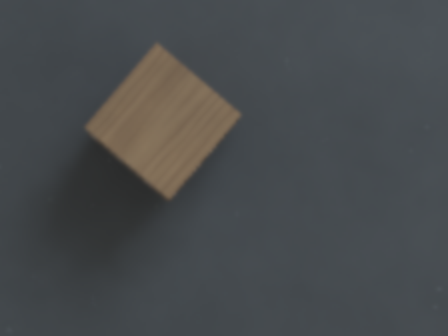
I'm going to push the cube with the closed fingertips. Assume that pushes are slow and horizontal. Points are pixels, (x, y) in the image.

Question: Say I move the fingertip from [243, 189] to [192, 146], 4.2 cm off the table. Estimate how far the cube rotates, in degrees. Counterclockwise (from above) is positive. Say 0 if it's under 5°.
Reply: 0
